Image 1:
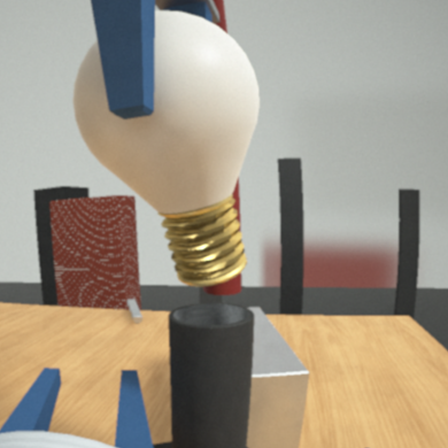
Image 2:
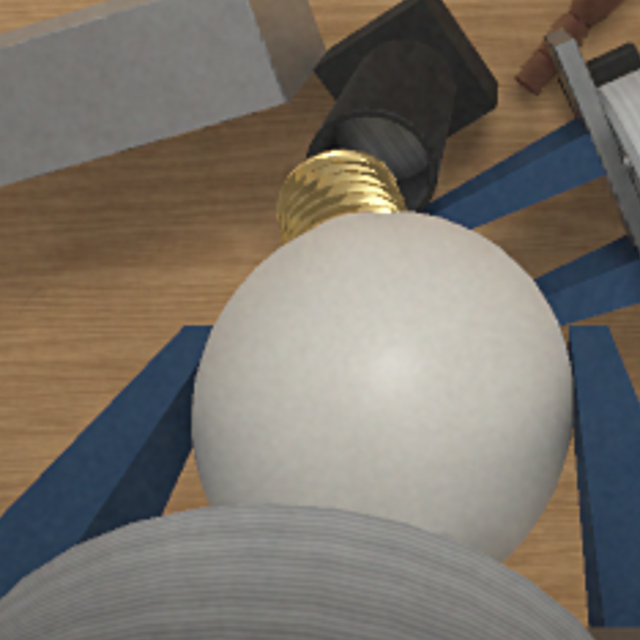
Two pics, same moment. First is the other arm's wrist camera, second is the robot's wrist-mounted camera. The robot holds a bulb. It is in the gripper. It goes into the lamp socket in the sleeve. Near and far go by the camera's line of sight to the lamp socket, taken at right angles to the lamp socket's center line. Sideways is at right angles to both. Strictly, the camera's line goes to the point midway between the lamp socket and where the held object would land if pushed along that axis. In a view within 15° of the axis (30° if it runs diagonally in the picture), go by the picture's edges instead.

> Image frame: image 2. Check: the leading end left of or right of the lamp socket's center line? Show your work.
Leading end at (338, 200), lamp socket at (371, 172)
Gap along the axis ≈ 14.6 mm
Pushed straight in, it lands at (350, 174)
Its miss has a component of 18.3 px left
Scale that way ≈ 4.46 px/mm
Offset = 18.3 / 4.46 = 4.1 mm
=> left
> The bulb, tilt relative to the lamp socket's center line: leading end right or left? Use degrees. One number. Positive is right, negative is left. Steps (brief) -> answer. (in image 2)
Leading end at (338, 200)
50 mm back along its center line: (378, 358)
If it were straight, that would be at (277, 331)
The difference has a component of 103.4 px right
At about 6.27 px/mm, that's 103.4 / 6.27 = 16.5 mm
Its tail end leans asin(16.5 / 50) = 19° that way, so its leading end points left
=> -19
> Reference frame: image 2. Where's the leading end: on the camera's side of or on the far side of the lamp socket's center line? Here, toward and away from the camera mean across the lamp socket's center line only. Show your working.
Image 2: leading end at (338, 200), lamp socket at (371, 172)
Image 1: leading end at (212, 269), lamp socket at (211, 313)
Let g be the gap along the axis, d the offset away from image 2's camera, and s the offset to the right in image 2
s ≈ -4.1 mm
In image 2 it looks 8.0 mm out along the axis: 0.41 g + 0.91 d + 0.02 s = 8.0
In image 1 it looks 15.4 mm out along the axis: 0.96 g + 0.16 d - 0.22 s = 15.4
Solving: g = 14.7 mm, d = 2.2 mm
=> far side
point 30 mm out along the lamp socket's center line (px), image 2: (347, 231)
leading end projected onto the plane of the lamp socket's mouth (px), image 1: (212, 309)
